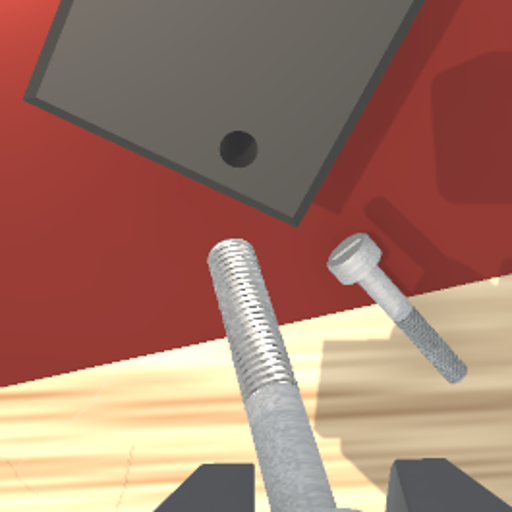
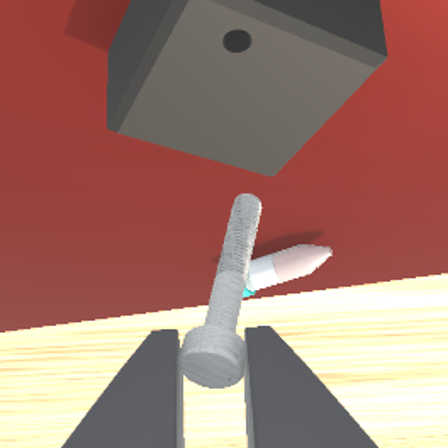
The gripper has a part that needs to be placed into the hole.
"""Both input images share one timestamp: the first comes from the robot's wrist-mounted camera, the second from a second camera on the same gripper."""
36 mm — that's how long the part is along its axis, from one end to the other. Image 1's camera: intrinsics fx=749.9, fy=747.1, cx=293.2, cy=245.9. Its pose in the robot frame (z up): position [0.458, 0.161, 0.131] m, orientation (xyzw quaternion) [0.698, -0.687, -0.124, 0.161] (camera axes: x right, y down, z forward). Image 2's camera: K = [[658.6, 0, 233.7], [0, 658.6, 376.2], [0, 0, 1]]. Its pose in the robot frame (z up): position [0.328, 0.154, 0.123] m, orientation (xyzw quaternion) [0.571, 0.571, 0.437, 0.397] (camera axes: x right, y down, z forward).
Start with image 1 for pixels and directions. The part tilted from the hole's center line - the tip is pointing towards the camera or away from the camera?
Towards

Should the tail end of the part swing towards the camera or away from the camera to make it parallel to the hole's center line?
Towards

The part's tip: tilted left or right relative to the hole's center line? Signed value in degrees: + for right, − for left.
-13

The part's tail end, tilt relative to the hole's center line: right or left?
Right

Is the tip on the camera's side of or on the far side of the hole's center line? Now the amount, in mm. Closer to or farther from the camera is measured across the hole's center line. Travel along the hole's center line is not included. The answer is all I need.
Far side, 1.0 mm

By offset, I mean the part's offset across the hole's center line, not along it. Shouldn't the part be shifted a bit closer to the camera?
Yes

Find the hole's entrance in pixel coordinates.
(238,149)

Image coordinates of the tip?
(230,255)

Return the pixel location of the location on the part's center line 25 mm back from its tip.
(290,463)

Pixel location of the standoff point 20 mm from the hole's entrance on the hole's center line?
(235,194)

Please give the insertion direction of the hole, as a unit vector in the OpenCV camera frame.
[-0.05, -0.39, 0.92]

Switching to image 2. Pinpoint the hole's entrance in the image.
(237,41)

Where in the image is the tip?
(247,204)

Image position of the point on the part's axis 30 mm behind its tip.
(217,336)

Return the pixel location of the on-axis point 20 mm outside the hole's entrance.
(242,129)

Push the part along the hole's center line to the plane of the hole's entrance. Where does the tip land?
(237,37)

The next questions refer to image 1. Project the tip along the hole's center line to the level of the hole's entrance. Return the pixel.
(238,155)
